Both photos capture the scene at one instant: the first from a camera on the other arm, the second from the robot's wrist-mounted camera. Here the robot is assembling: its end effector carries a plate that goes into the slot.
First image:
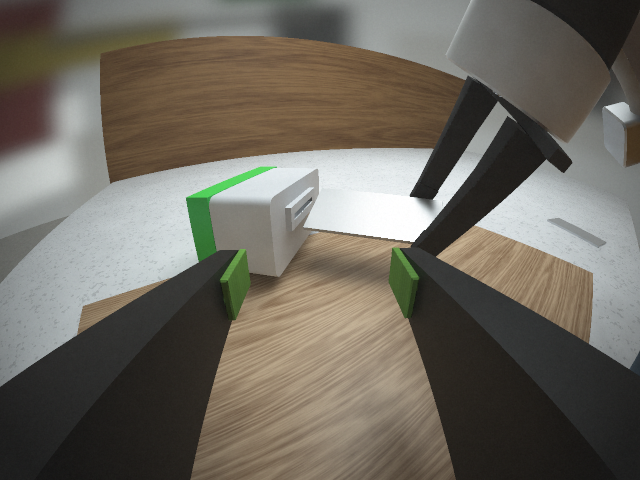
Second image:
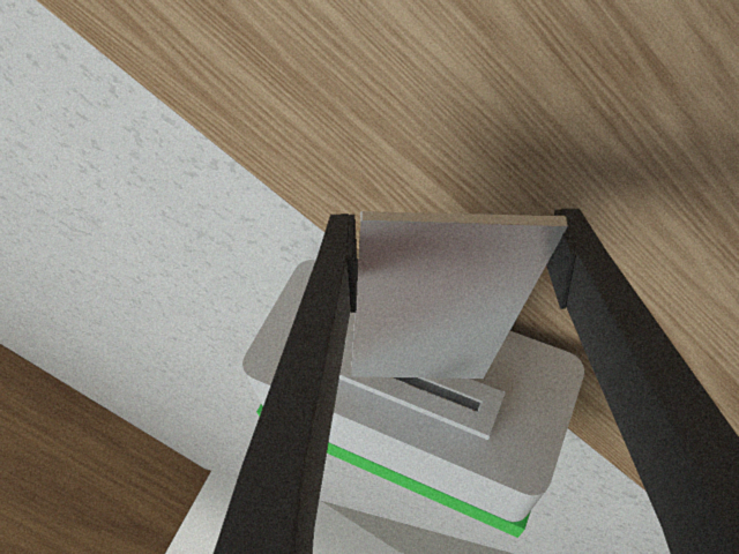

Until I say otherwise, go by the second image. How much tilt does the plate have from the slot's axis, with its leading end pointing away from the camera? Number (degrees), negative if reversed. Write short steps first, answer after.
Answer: Leading end at [417, 374]
50 mm back along its center line: [437, 308]
If it were straight, that would be at [420, 303]
The difference has a component of 3.6 px closer to the camera
At about 3.27 px/mm, that's 3.6 / 3.27 = 1.1 mm
Its back end leans asin(1.1 / 50) = 1° that way, so its leading end points farther from the camera
So: 1

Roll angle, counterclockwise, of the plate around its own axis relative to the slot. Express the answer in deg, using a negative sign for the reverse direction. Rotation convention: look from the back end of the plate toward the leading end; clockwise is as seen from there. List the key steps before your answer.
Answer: Across its leading end, its midline runs from [351, 373] to [482, 375]
Matched to the slot, that would run from [357, 347] to [479, 401]
So it's rolled about 24° counterclockwise
So: 24

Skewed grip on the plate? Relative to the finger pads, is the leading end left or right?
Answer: left

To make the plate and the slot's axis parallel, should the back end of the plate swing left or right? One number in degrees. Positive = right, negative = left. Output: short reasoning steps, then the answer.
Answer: Leading end at [417, 374]
50 mm back along its center line: [437, 308]
If it were straight, that would be at [420, 303]
The difference has a component of 17.3 px right
At about 3.71 px/mm, that's 17.3 / 3.71 = 4.7 mm
Its back end leans asin(4.7 / 50) = 5° that way, so its leading end points left
So: -5
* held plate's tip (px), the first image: [313, 207]
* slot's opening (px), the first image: [304, 206]
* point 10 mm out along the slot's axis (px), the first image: [317, 207]
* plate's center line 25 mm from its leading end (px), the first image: [346, 210]
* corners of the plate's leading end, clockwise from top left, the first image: [321, 188], [322, 190], [303, 229], [302, 227]
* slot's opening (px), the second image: [416, 381]
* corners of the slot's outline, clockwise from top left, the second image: [359, 353], [480, 402], [477, 411], [355, 362]
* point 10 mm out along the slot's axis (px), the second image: [417, 370]
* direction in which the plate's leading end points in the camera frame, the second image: [-0.04, 0.49, 0.87]
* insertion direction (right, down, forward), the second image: [0.05, 0.51, 0.86]
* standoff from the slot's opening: 6.8 mm
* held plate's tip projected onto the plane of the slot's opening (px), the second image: [416, 381]
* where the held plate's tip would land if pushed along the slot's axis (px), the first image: [304, 206]

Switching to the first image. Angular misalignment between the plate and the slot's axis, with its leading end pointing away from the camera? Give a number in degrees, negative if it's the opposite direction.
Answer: 5

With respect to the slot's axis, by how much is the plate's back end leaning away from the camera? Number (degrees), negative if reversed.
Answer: -5
